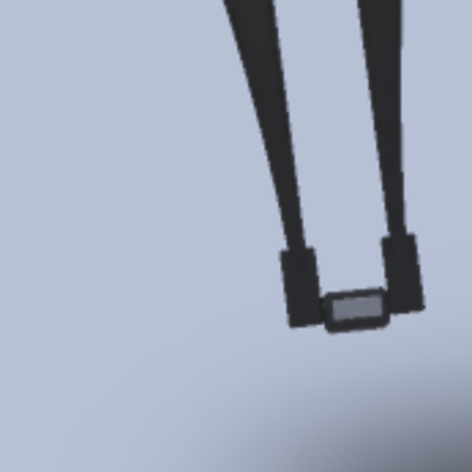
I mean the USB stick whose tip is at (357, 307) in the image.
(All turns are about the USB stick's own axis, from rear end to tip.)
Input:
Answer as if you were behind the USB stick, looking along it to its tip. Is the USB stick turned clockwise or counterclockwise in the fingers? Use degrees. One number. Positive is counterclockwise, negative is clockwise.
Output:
2
